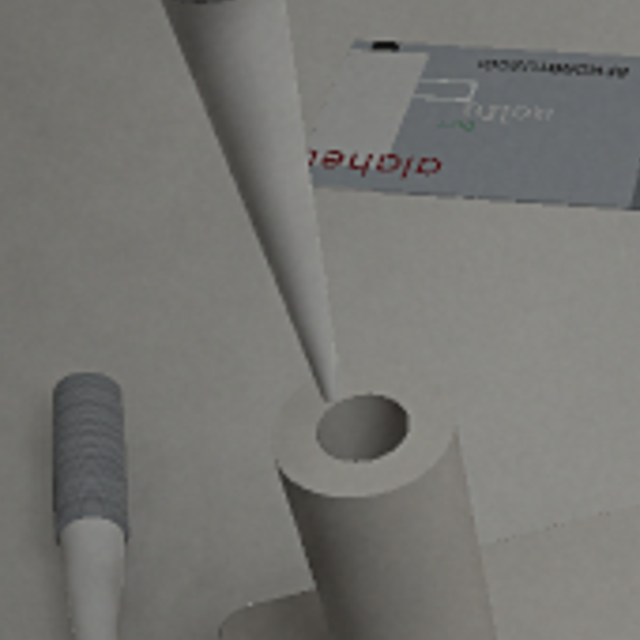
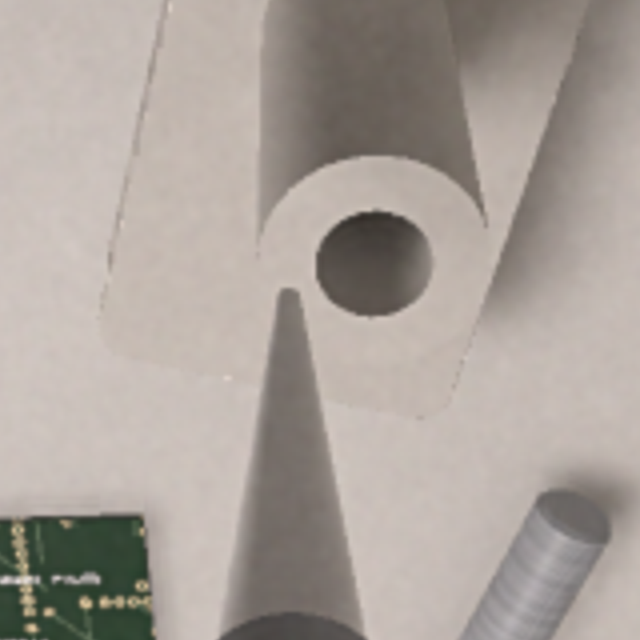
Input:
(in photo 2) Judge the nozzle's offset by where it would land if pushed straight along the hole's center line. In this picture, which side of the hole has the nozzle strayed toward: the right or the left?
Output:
It has strayed toward the left.
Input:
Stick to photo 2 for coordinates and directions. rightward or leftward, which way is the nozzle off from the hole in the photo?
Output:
leftward
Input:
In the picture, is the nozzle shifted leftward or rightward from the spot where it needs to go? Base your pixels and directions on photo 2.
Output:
It's shifted leftward.
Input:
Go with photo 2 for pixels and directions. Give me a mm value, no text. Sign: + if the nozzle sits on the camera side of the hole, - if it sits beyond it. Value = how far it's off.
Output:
5
